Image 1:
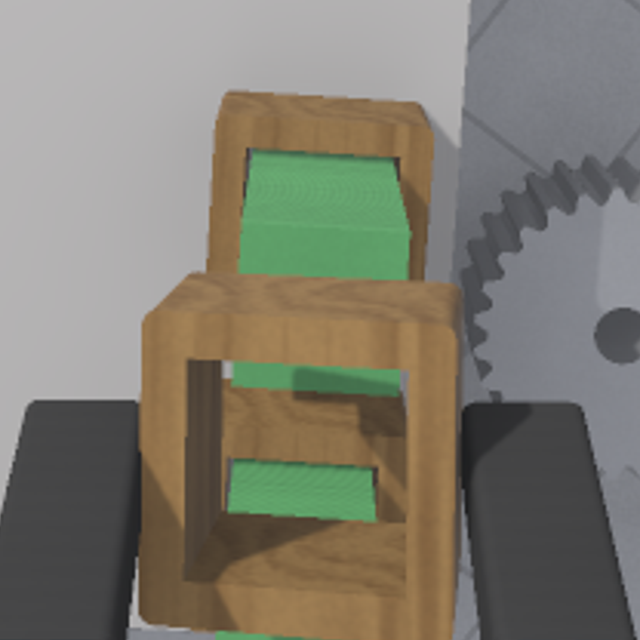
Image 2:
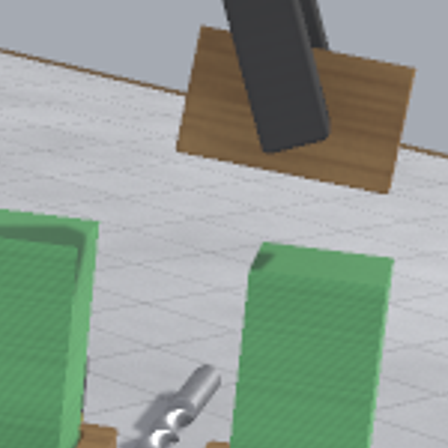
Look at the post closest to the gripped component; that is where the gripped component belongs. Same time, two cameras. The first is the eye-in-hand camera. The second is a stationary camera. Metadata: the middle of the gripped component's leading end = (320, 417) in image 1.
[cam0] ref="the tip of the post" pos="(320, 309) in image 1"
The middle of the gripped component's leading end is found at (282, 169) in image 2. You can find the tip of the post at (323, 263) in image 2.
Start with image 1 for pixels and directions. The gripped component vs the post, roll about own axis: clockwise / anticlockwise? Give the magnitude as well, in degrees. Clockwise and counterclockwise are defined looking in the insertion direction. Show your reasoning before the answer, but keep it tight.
Across its leading end, its midline runs from (182, 409) to (462, 426)
Matched to the post, that would run from (182, 401) to (462, 434)
So it's rolled about 3° anticlockwise
Answer: Anticlockwise, 3°

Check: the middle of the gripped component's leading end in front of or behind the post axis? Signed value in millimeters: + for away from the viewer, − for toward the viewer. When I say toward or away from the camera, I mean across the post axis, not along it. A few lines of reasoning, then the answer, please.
Image 1: leading end at (320, 417), post at (320, 309)
Image 2: leading end at (282, 169), post at (323, 263)
Let g be the gap along the axis, d the offset away from image 1's camera, and s the offset to the right in image 1
s ≈ -0.2 mm
In image 1 it looks 9.6 mm out along the axis: 0.33 g + 0.94 d = 9.6
In image 2 it looks 11.0 mm out along the axis: 0.98 g - 0.01 d - 0.22 s = 11.0
Solving: g = 11.2 mm, d = 6.3 mm
Answer: 6.3

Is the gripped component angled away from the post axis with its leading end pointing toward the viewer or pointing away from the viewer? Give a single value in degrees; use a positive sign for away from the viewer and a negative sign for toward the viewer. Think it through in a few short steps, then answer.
Leading end at (320, 417)
10 mm back along its center line: (304, 454)
If it were straight, that would be at (321, 466)
The difference has a component of 10.9 px toward the viewer
At about 11.3 px/mm, that's 10.9 / 11.3 = 1.0 mm
Its rear end leans asin(1.0 / 10) = 6° that way, so its leading end points away from the viewer
Answer: 6
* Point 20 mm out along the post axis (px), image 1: (322, 388)
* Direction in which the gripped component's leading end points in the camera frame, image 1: [0.14, 0.01, 0.99]
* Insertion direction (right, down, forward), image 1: [0.00, -0.09, 1.00]
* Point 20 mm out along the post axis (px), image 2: (341, 105)
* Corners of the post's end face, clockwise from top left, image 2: (263, 241), (394, 258), (386, 286), (249, 269)
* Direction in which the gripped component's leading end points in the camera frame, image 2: [-0.20, 0.97, 0.11]
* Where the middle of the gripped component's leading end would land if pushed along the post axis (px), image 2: (272, 257)
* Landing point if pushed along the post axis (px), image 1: (319, 371)

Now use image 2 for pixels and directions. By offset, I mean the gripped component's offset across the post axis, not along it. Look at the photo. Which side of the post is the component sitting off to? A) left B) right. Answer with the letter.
A
